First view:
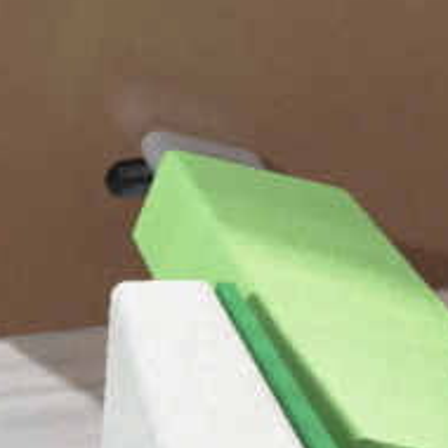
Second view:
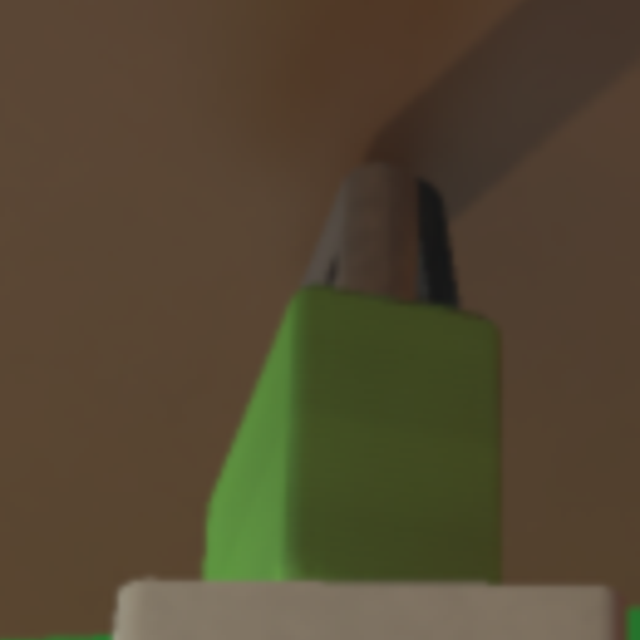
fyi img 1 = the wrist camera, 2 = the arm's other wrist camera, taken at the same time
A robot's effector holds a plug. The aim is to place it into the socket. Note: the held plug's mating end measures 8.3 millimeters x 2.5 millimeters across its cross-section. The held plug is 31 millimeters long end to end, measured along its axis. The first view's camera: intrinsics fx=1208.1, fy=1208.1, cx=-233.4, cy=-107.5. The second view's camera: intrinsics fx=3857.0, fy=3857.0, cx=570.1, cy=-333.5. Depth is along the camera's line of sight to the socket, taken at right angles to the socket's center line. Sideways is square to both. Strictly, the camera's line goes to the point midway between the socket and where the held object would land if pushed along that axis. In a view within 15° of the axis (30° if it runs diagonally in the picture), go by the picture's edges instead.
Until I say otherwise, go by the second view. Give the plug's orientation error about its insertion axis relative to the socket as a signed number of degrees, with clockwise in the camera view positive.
22°

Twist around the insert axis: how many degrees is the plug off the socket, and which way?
22°, clockwise

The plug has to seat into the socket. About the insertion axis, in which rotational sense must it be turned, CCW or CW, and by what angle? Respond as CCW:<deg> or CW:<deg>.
CCW:22

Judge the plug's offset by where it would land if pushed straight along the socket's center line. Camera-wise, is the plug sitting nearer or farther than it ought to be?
nearer

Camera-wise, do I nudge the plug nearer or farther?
farther

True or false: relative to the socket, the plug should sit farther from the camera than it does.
True

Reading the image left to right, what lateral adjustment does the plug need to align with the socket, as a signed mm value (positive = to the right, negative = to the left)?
+2 mm

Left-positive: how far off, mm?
2 mm
